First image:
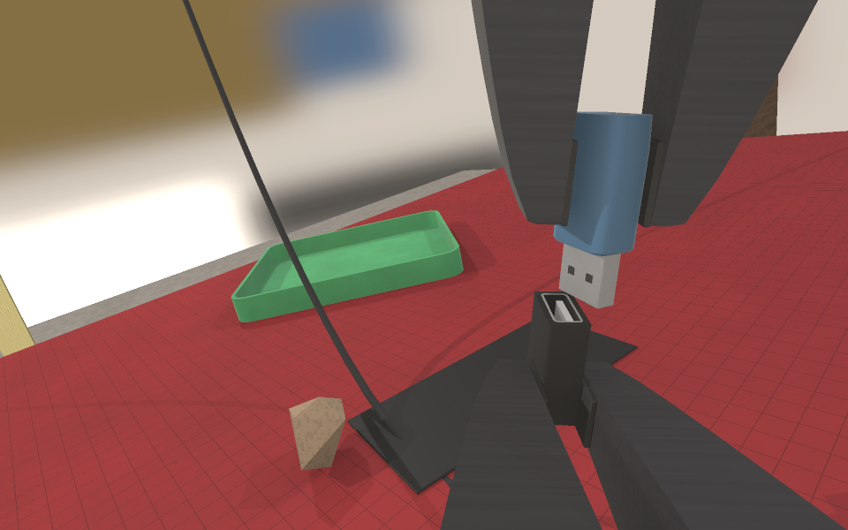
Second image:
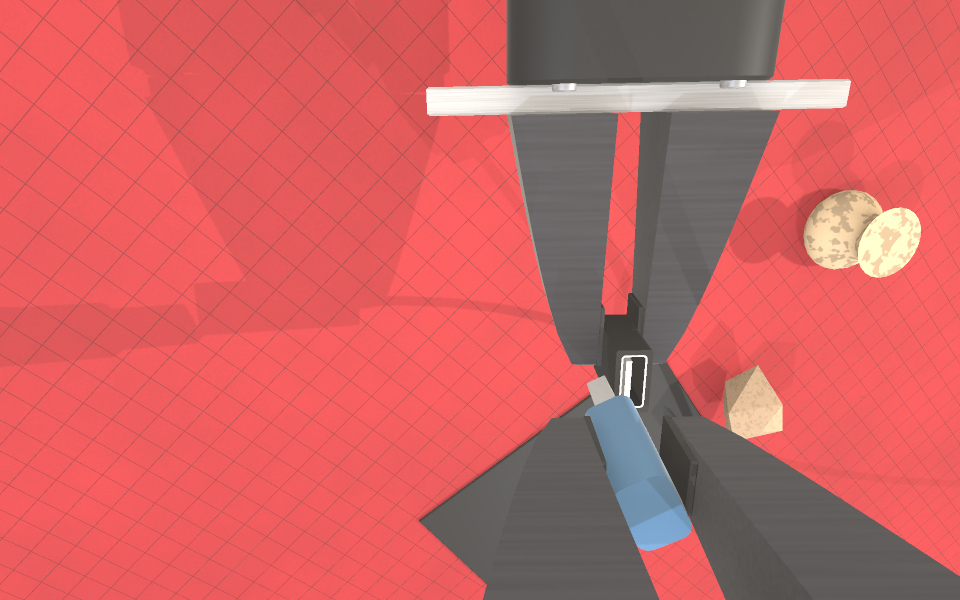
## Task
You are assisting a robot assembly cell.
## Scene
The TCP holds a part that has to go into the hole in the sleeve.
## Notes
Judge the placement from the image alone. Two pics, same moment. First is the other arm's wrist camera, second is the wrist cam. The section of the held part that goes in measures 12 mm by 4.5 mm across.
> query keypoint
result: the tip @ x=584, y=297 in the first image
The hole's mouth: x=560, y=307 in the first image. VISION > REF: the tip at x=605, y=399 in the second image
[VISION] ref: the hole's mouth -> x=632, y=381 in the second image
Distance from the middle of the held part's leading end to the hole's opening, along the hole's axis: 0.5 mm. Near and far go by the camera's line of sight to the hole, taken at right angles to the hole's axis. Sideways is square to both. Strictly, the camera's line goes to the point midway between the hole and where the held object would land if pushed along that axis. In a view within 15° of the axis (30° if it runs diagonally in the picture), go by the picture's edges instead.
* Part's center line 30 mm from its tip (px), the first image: x=603, y=156
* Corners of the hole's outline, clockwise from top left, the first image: x=542, y=294, x=565, y=294, x=581, y=321, x=555, y=321
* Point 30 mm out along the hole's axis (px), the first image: x=578, y=163
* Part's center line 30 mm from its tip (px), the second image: x=640, y=483
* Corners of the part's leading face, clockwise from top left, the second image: x=586, y=382, x=604, y=374, x=625, y=414, x=607, y=422
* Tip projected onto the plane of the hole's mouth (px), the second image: x=605, y=398
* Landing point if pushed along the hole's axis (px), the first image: x=584, y=299
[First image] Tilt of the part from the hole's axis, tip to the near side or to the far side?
Near side
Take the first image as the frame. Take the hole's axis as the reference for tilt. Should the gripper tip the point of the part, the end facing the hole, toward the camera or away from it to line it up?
Away from it
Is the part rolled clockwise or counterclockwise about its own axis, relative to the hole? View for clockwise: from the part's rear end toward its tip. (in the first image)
Counterclockwise
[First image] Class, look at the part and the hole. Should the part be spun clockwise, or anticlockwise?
clockwise
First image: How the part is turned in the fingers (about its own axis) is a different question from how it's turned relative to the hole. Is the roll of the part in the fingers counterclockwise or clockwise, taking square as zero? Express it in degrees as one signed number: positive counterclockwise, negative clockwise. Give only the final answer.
27.5
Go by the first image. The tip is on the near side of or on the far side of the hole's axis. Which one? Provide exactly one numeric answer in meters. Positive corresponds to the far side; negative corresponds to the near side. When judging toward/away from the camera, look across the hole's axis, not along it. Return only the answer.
0.0057
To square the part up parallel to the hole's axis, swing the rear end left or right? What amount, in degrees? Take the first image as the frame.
Right, 0.6°
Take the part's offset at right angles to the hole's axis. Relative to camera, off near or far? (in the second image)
Far
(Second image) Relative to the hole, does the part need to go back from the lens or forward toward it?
Forward toward the lens, 0.9 mm.
